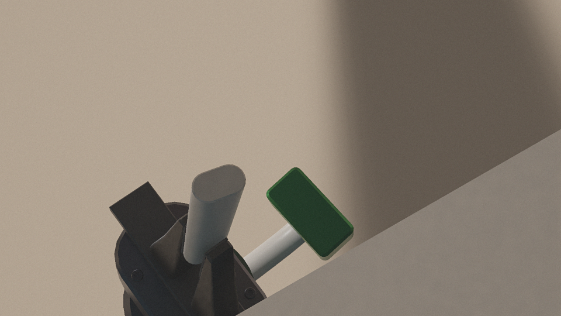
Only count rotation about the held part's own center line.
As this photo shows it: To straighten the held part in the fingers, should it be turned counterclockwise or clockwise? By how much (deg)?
Counterclockwise, 15 degrees

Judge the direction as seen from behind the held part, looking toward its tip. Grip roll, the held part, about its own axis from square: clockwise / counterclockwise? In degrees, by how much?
Counterclockwise, 15 degrees
